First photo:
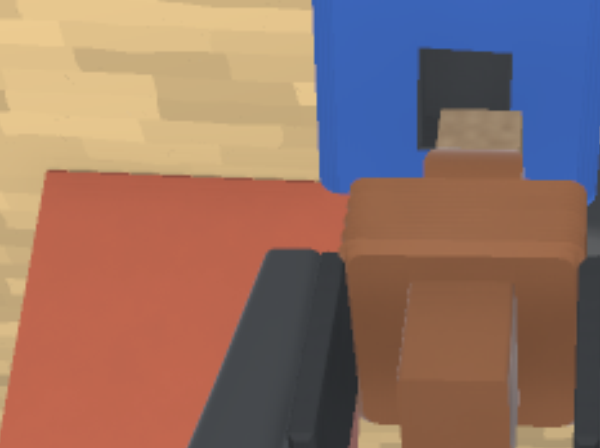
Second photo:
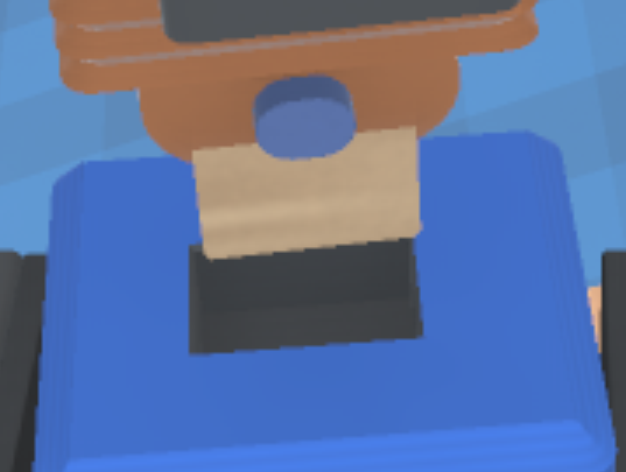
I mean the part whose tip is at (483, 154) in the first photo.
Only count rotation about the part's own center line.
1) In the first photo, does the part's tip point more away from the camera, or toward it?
away
